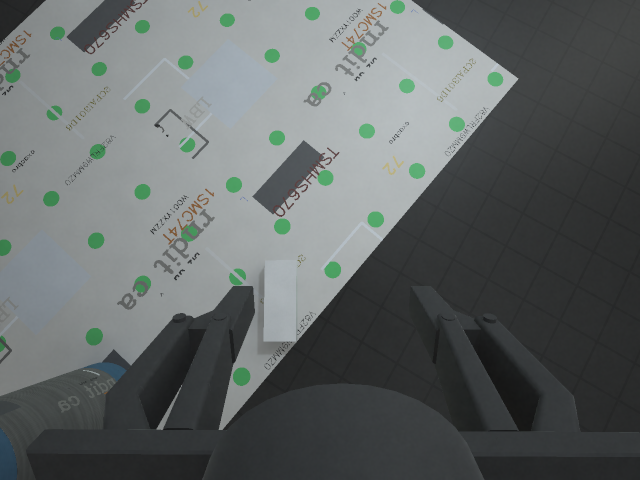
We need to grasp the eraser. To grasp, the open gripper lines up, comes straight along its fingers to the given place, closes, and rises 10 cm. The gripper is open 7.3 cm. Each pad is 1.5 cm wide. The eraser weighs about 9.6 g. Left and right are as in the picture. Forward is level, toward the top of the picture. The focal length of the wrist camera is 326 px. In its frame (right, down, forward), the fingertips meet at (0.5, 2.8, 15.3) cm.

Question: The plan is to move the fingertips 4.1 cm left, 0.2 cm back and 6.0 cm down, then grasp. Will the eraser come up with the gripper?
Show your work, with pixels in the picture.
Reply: Open fingertips: (211, 298) and (322, 298)
Their height above the table: 0.9 cm
Way in: clear.
The fingers overlap it by 0.6 cm from their tips.
Width at the pads: 2.0 cm
Once gripped, the pads press on it head-on.
Weight: about 9.6 g
Center of mass: (281, 299)
The pads can hold that.
Answer: Yes.
